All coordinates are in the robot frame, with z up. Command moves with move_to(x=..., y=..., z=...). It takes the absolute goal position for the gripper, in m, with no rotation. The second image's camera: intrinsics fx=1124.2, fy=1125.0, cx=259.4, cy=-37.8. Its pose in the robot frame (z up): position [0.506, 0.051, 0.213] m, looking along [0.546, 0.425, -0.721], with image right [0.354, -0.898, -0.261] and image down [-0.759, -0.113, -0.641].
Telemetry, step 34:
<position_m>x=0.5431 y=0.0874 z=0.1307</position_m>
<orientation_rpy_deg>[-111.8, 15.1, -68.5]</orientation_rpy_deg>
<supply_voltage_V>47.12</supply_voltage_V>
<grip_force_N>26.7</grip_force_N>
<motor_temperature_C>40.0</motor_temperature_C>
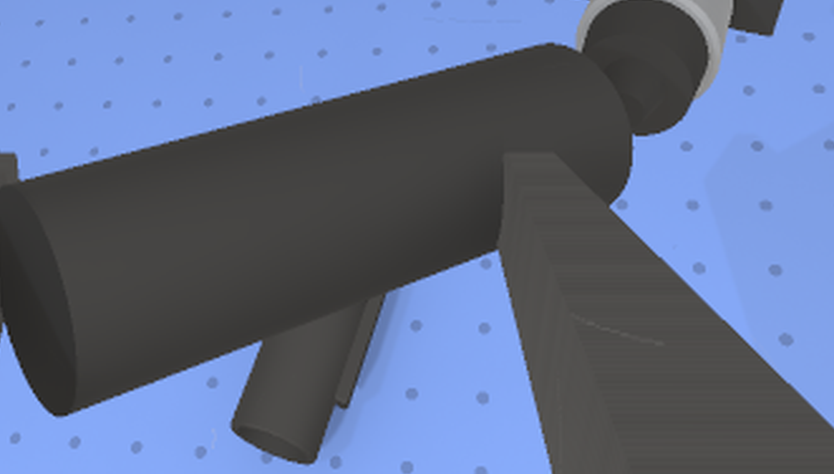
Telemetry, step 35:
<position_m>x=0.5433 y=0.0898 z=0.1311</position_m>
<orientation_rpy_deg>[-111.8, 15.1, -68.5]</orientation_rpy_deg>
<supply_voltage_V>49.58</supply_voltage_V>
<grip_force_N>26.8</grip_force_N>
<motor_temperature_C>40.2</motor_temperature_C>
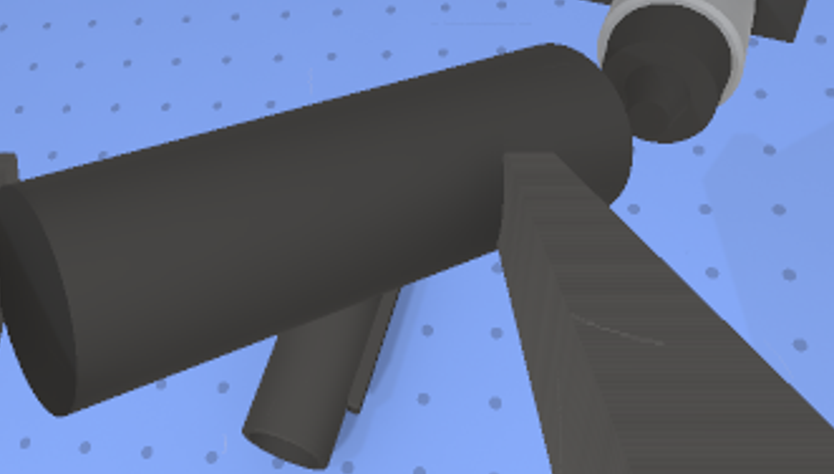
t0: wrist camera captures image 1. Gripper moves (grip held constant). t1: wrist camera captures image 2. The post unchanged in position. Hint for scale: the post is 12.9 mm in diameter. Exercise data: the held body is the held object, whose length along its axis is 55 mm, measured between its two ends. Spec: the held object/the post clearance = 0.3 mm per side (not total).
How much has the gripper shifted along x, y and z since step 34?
x=0.0002 y=0.0024 z=0.0004
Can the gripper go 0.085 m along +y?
move_to(x=0.5433, y=0.1748, z=0.1311)
